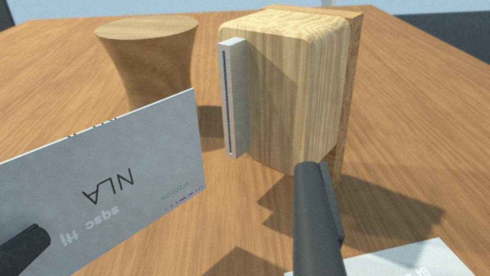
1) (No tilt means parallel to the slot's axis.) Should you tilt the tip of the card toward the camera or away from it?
away

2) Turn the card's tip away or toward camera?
away

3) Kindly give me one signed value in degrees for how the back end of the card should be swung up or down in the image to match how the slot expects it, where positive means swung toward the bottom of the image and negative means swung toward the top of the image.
+3.9°

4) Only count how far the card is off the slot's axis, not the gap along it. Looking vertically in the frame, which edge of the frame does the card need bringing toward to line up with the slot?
The top edge

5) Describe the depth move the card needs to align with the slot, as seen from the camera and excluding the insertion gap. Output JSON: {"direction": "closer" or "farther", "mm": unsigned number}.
{"direction": "closer", "mm": 7.2}
